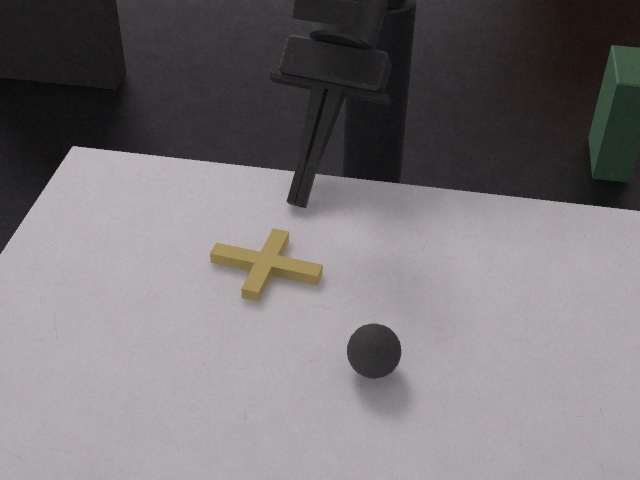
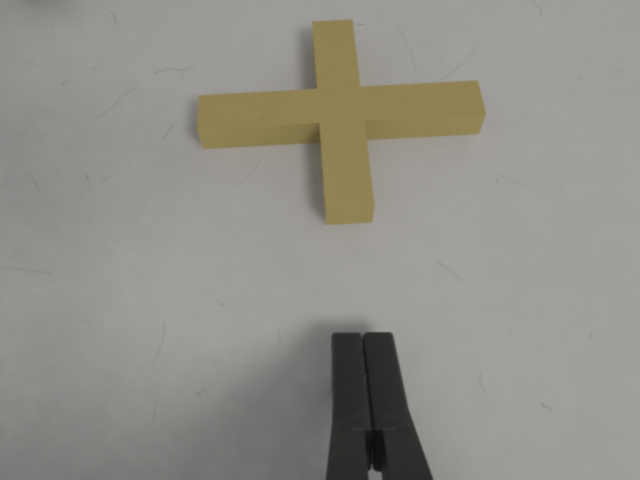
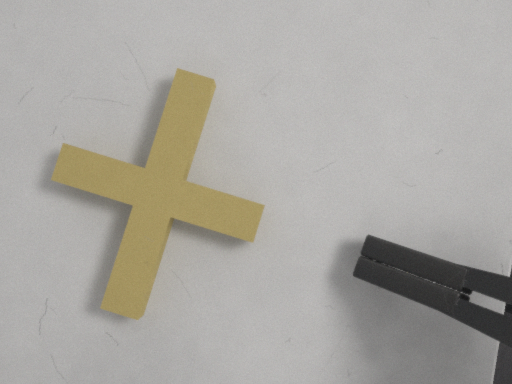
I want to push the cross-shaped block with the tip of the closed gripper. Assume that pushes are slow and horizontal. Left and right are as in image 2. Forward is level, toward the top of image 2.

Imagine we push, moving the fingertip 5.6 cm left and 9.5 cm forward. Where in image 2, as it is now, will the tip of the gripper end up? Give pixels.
[201, 104]

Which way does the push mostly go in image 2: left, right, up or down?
up

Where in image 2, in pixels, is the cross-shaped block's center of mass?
[340, 114]

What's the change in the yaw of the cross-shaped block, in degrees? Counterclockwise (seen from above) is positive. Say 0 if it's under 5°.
-18
